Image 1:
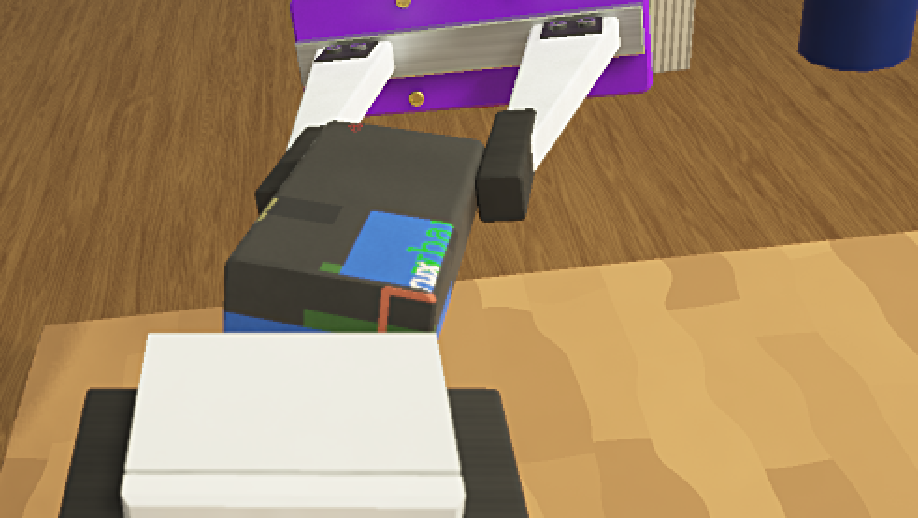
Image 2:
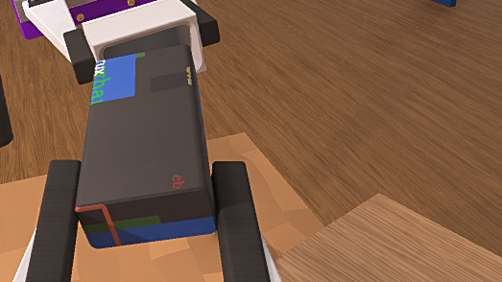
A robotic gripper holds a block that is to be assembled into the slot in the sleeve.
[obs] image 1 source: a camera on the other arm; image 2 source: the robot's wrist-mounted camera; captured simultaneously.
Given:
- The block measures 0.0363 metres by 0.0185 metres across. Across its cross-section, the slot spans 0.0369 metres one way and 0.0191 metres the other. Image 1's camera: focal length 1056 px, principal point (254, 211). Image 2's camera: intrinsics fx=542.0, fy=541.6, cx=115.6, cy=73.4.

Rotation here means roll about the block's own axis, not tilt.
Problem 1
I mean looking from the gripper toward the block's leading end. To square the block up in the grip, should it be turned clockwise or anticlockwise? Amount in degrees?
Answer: clockwise, 13.1°

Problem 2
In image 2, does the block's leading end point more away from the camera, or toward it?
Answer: away
